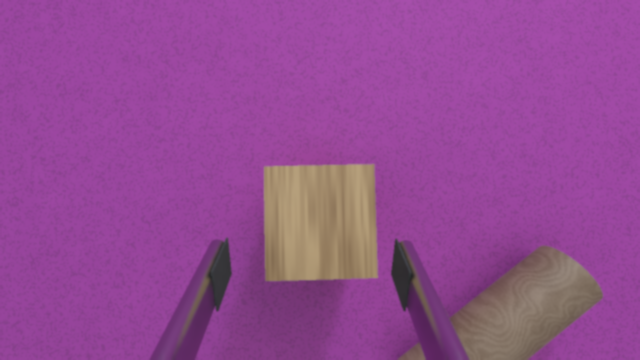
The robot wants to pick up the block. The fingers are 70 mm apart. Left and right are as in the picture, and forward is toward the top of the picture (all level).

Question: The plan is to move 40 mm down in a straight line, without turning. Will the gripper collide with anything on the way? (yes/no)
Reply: no
